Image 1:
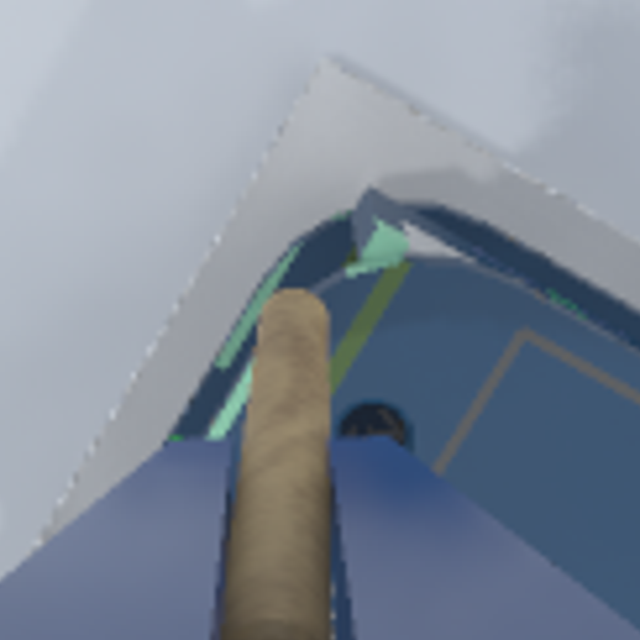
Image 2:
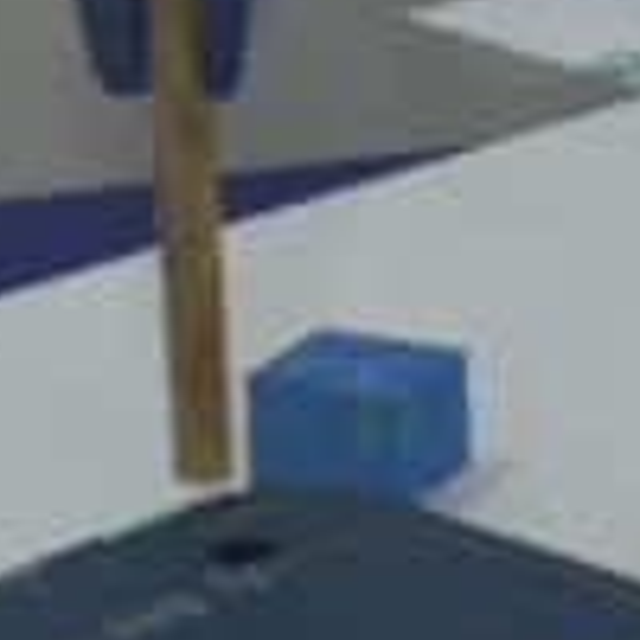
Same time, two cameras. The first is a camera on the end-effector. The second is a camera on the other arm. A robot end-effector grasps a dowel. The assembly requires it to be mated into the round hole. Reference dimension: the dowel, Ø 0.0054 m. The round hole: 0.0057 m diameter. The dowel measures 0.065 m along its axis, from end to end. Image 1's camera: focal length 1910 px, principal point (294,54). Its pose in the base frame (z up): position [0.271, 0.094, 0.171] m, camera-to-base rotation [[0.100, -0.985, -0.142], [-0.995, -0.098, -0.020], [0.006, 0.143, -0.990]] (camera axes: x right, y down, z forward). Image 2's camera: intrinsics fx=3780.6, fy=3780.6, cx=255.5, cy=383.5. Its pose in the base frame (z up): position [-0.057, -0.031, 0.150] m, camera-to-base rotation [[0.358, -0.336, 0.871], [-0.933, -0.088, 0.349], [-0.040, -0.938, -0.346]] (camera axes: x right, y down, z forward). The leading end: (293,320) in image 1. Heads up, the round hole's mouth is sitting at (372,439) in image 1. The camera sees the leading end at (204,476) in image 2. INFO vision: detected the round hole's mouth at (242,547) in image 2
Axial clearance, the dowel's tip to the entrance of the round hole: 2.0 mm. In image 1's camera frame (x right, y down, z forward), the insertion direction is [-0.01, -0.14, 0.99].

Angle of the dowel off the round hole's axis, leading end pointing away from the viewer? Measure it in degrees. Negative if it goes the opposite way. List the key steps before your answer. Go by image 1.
Leading end at (293,320)
50 mm back along its center line: (279,559)
If it were straight, that would be at (299,591)
The difference has a component of 33.5 px toward the viewer
At about 18.43 px/mm, that's 33.5 / 18.43 = 1.8 mm
Its tail end leans asin(1.8 / 50) = 2° that way, so its leading end points away from the viewer
Final answer: 2
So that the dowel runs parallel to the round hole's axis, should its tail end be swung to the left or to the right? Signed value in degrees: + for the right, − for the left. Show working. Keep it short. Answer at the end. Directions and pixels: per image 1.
Leading end at (293,320)
50 mm back along its center line: (279,559)
If it were straight, that would be at (299,591)
The difference has a component of 17.1 px to the left
At about 19.38 px/mm, that's 17.1 / 19.38 = 0.9 mm
Its tail end leans asin(0.9 / 50) = 1° that way, so its leading end points to the right
Final answer: 1
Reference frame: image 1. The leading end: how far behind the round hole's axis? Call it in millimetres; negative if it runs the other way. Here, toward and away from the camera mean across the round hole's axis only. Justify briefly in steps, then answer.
Image 1: leading end at (293,320), round hole at (372,439)
Image 2: leading end at (204,476), round hole at (242,547)
Let g be the gap along the axis, d the offset away from image 1's camera, and s the offset to the right in image 1
s ≈ -5.4 mm
In image 1 it looks -9.8 mm out along the axis: 0.34 g + 0.94 d + 0.05 s = -9.8
In image 2 it looks 6.3 mm out along the axis: 0.92 g - 0.38 d - 0.08 s = 6.3
Solving: g = 1.9 mm, d = -10.8 mm
Final answer: -10.8
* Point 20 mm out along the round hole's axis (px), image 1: (386,539)
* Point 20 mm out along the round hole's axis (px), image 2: (232,326)
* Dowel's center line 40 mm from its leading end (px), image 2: (178,32)
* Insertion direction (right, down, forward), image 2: [0.04, 0.94, 0.35]
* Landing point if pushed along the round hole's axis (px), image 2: (205,497)
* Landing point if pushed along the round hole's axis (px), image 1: (293,313)
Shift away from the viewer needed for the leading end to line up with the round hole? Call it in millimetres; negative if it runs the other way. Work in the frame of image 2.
-11.8
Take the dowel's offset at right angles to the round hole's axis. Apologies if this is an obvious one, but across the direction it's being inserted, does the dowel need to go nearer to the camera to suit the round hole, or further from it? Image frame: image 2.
nearer
